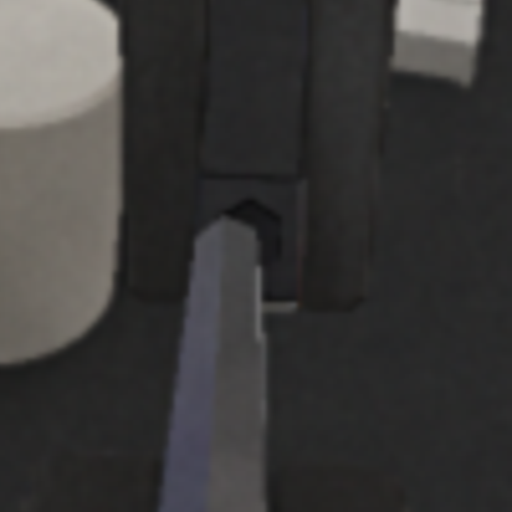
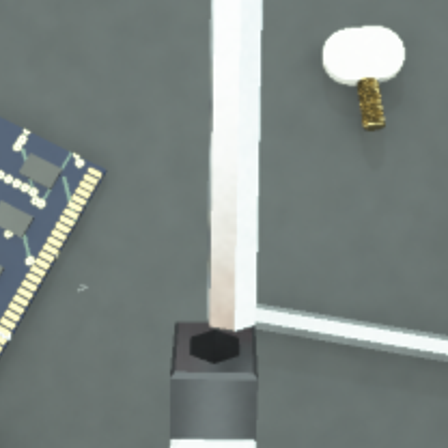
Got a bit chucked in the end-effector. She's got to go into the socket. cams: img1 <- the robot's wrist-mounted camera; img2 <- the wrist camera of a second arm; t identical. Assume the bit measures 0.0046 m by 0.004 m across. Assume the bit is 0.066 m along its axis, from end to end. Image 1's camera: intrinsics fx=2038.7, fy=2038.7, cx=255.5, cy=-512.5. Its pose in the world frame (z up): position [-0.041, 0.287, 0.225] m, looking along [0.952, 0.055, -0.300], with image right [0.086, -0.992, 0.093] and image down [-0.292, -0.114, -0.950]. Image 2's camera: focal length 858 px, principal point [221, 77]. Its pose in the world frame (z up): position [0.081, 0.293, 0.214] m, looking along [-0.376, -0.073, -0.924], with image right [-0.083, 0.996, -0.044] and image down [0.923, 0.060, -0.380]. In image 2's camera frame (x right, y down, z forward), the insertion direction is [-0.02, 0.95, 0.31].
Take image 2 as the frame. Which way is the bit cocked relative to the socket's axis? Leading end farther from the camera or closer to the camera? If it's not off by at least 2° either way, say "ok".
closer
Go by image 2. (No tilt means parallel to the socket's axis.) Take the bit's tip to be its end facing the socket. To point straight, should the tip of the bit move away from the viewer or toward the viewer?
away
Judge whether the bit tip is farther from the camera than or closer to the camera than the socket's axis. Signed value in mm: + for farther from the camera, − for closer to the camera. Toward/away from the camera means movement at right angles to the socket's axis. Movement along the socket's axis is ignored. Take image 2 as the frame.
1.1
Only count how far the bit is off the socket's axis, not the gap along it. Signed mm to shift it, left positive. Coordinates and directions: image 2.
1.4 mm
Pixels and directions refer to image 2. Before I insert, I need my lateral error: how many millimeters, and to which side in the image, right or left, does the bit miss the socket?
1.4 mm, right
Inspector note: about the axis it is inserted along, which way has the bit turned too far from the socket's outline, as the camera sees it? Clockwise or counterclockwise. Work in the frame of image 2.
counterclockwise
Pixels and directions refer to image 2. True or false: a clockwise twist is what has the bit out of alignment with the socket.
False
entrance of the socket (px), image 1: [249, 236]
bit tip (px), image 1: [228, 251]
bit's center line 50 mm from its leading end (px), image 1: [218, 466]
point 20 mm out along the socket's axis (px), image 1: [251, 218]
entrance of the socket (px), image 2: [214, 346]
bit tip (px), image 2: [230, 323]
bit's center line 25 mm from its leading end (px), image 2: [235, 38]
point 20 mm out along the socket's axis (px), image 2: [218, 132]
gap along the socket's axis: 1.6 mm
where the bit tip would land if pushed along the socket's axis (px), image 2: [230, 339]
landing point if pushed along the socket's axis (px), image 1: [228, 252]
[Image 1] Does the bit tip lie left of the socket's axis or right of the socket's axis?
left
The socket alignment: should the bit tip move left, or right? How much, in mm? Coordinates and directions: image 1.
right, 1.4 mm
